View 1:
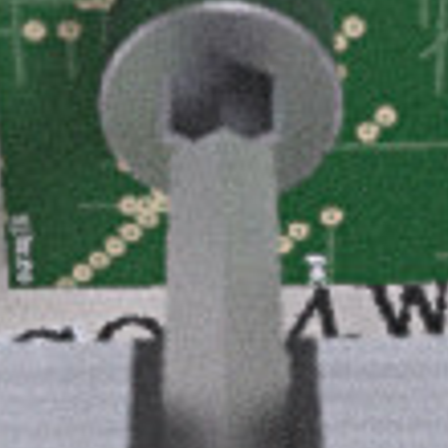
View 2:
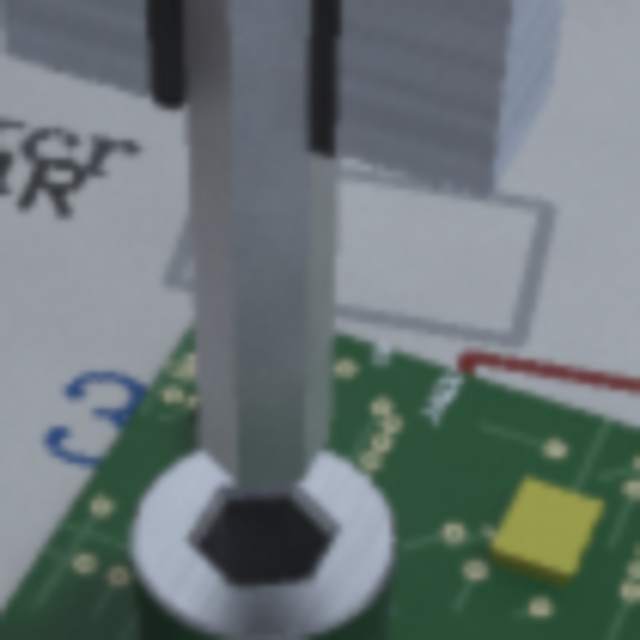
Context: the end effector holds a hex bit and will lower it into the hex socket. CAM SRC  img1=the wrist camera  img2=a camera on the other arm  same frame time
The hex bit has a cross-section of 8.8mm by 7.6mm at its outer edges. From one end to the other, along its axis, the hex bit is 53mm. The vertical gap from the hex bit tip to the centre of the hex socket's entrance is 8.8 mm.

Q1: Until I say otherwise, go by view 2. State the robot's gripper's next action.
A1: It's lined up and straight, so guide it straight in.
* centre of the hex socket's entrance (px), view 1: (221, 110)
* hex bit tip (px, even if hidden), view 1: (222, 174)
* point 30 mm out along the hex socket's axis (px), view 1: (223, 354)
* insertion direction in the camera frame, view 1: [0.00, -0.47, 0.88]
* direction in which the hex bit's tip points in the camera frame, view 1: [0.00, -0.47, 0.88]
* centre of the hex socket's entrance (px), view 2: (264, 533)
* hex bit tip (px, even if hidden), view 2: (264, 446)
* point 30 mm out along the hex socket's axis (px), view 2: (263, 194)
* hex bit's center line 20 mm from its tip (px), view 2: (264, 211)
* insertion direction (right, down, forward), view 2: [-0.04, 0.58, 0.82]
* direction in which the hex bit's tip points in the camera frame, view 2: [-0.04, 0.58, 0.82]
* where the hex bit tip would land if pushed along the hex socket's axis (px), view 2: (264, 533)
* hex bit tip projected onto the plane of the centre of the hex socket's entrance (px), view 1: (221, 110)
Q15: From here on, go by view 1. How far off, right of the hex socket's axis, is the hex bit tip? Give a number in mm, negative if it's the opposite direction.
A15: 0.1
